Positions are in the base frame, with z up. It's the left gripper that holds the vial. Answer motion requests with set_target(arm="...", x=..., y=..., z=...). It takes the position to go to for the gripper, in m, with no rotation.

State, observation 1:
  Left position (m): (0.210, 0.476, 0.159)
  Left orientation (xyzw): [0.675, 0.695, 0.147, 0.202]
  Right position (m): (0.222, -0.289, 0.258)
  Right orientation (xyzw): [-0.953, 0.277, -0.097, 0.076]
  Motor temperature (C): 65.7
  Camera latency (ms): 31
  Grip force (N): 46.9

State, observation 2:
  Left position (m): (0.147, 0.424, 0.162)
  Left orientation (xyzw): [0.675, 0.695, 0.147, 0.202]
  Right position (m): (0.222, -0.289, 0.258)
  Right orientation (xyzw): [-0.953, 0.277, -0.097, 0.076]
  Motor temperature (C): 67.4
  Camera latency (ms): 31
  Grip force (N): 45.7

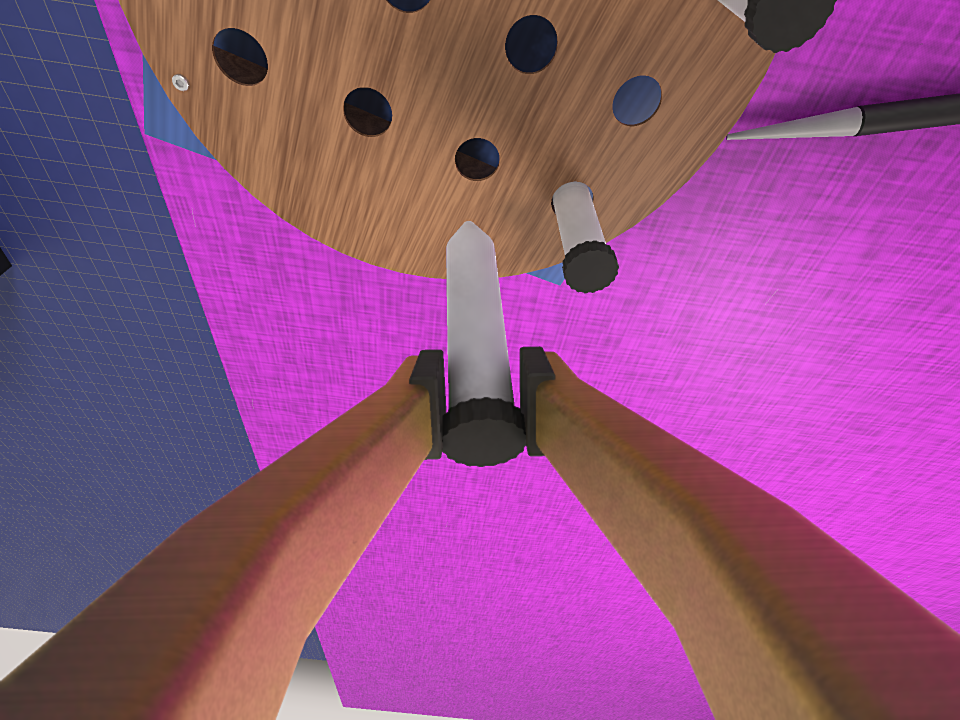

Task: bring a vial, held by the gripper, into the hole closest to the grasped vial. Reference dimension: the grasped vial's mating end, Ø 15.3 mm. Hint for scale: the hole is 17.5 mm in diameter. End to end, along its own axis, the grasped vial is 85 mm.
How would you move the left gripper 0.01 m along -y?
set_target(arm="left", x=0.147, y=0.414, z=0.162)
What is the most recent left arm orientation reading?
[0.675, 0.695, 0.147, 0.202]
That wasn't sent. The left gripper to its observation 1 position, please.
set_target(arm="left", x=0.210, y=0.476, z=0.159)
